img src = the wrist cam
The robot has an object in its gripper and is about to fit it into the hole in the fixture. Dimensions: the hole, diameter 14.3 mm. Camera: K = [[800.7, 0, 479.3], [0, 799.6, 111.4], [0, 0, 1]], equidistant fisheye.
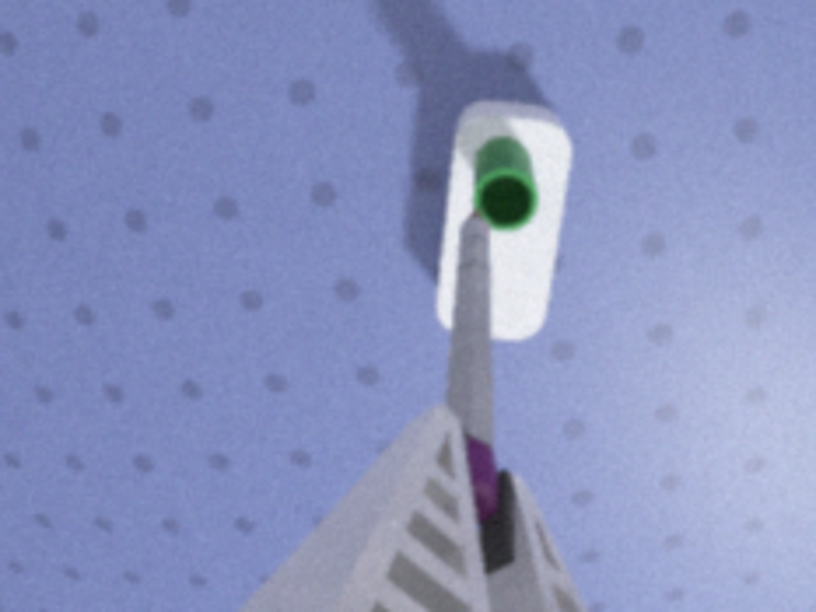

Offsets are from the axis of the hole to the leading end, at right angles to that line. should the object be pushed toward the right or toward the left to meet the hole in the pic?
toward the right
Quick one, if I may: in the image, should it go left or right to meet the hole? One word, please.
right
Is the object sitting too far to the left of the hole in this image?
Yes
